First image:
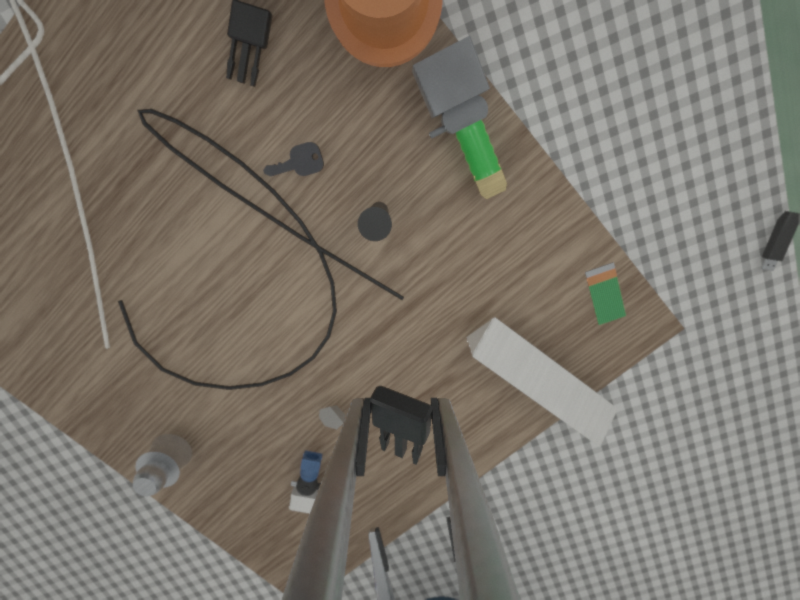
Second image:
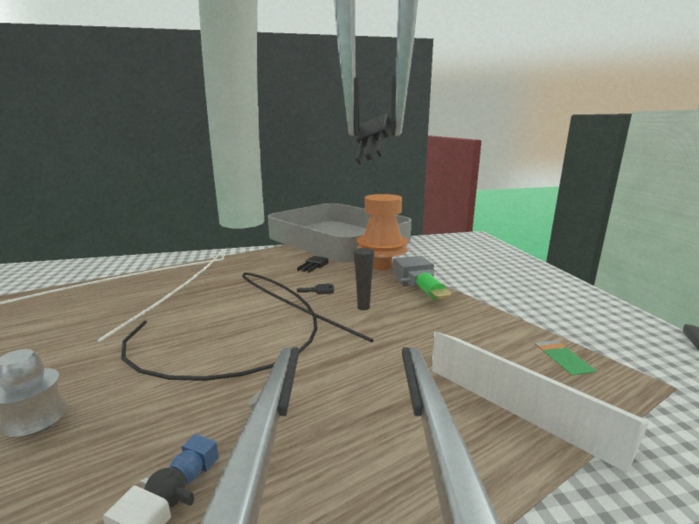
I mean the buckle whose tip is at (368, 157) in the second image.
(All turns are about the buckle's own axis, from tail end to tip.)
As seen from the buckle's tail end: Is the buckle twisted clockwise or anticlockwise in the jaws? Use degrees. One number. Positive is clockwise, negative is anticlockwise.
+24
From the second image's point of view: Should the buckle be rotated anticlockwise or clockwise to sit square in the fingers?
clockwise
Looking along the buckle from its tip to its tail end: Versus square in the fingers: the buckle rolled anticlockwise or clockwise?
anticlockwise
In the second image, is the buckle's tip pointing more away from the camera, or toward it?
toward
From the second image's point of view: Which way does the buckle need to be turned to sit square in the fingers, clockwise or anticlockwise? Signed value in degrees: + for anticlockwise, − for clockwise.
-24
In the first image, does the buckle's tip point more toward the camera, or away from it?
away
